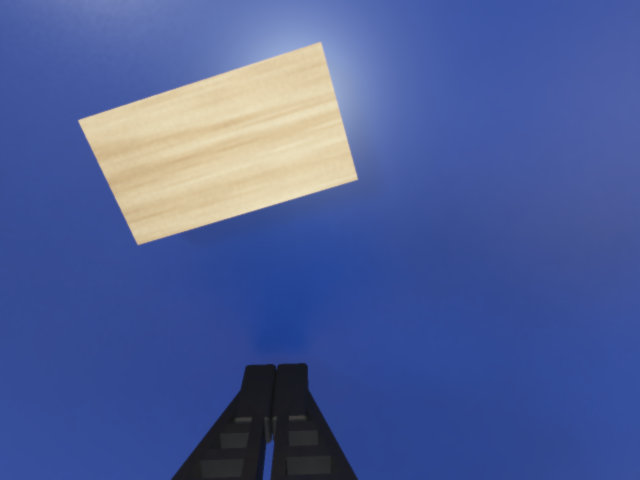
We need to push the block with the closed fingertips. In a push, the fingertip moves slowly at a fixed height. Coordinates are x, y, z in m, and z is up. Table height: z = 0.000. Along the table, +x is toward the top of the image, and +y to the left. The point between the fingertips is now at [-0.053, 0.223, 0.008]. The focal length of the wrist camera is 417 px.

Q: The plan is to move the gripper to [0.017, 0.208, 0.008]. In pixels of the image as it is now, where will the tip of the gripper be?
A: [334, 109]

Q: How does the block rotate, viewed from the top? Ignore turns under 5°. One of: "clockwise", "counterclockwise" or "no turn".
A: counterclockwise
